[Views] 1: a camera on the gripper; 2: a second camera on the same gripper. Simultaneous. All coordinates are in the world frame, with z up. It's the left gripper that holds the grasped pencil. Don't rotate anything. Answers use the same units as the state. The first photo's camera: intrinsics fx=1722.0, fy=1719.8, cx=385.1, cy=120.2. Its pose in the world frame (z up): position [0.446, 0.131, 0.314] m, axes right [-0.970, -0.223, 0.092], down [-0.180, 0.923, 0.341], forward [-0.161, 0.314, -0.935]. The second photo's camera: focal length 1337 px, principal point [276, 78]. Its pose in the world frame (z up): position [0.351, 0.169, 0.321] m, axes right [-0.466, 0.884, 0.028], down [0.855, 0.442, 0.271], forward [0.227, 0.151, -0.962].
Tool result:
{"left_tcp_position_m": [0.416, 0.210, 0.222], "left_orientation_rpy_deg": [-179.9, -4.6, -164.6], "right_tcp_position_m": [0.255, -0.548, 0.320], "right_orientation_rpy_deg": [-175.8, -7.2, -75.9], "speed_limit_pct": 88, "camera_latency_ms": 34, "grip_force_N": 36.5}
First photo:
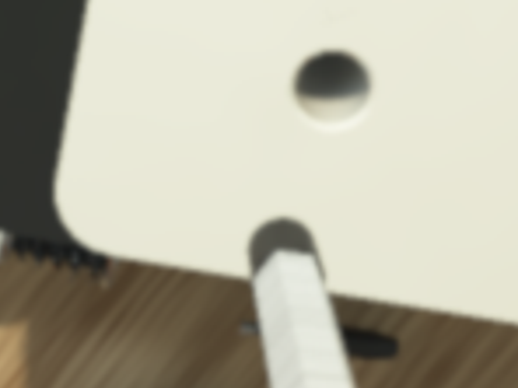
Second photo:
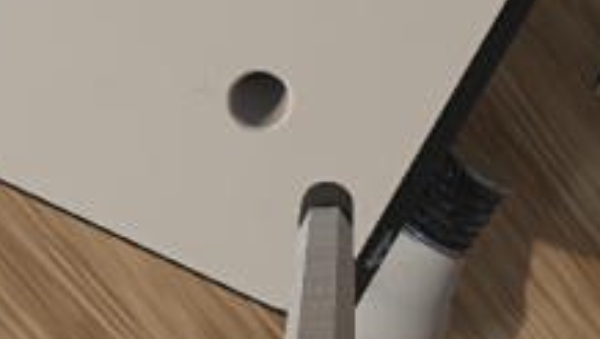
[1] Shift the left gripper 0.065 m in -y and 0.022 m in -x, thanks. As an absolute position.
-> [0.394, 0.145, 0.222]
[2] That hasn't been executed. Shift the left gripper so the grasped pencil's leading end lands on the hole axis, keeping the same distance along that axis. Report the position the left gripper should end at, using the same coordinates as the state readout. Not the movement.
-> [0.411, 0.194, 0.222]
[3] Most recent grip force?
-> 36.5 N
